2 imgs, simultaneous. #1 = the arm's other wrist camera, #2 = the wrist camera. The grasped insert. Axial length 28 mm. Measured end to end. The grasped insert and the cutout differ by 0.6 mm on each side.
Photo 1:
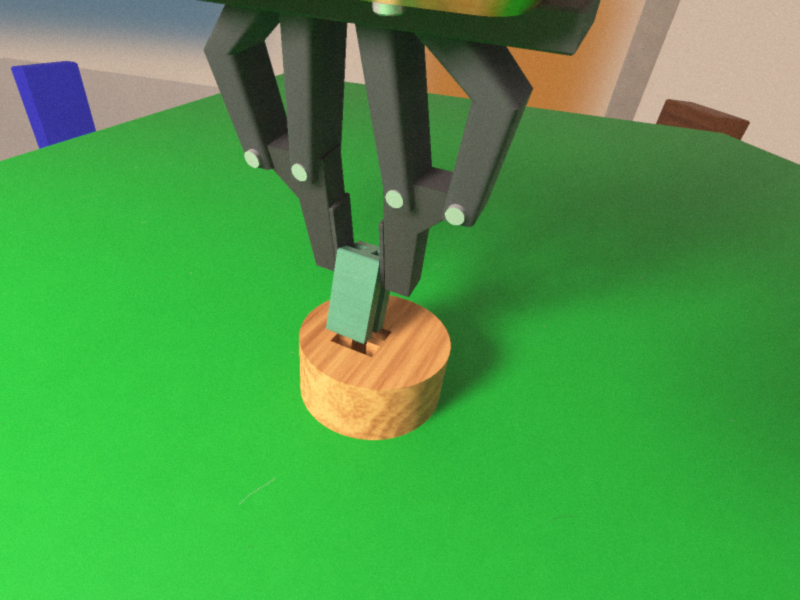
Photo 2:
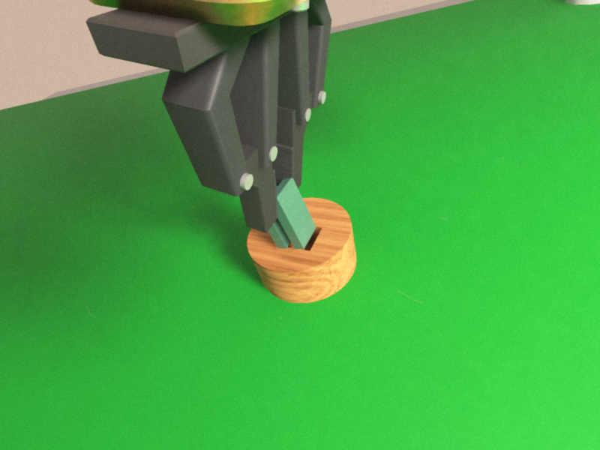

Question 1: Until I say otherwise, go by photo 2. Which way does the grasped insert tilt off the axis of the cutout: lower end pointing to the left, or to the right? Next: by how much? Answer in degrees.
right, 9°

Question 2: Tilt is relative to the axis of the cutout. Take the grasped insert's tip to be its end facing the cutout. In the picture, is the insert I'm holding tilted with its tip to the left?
No

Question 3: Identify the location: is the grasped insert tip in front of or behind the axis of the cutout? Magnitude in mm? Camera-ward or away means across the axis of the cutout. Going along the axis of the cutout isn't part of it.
in front, 2.1 mm

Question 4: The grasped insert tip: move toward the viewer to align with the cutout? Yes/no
no

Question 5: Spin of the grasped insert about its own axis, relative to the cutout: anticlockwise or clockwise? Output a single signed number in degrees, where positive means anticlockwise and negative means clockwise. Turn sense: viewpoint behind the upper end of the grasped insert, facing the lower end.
-1

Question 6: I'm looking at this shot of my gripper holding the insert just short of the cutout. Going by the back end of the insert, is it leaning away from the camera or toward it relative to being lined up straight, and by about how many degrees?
Away from the camera, 7°

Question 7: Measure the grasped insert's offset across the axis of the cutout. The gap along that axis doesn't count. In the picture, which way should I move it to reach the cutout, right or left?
right
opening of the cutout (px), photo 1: [361, 336]
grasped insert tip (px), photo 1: [354, 329]
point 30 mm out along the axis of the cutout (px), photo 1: [368, 255]
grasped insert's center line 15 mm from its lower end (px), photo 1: [362, 288]
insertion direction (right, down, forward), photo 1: [-0.11, 0.82, 0.56]
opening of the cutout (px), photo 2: [301, 236]
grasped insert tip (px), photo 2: [297, 238]
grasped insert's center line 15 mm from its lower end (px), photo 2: [284, 212]
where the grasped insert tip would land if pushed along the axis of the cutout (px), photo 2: [298, 240]
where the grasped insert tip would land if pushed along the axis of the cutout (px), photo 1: [354, 332]

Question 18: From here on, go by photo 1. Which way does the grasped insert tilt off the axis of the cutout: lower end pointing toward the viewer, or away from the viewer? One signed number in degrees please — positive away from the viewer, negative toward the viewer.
-10

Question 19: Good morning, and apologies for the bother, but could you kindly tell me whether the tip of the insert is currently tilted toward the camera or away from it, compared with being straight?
Toward
